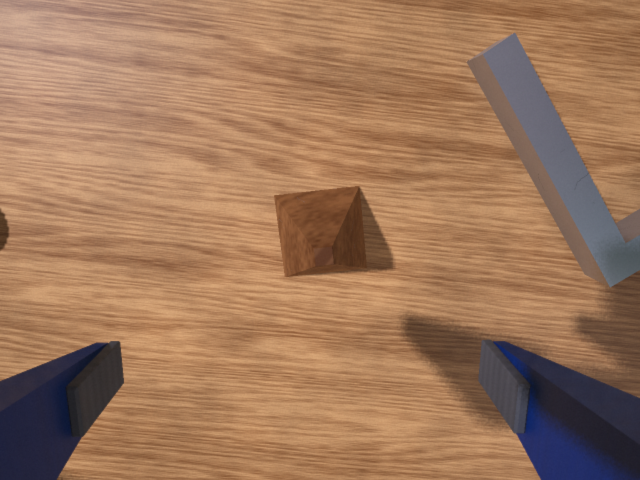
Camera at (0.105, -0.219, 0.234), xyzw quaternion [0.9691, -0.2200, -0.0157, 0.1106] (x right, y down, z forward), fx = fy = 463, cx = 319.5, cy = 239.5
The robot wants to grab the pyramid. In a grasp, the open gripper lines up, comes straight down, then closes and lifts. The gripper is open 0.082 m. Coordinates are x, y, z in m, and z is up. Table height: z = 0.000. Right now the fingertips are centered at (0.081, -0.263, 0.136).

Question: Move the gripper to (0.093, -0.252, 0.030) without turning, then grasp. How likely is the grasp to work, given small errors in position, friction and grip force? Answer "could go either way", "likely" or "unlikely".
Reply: could go either way
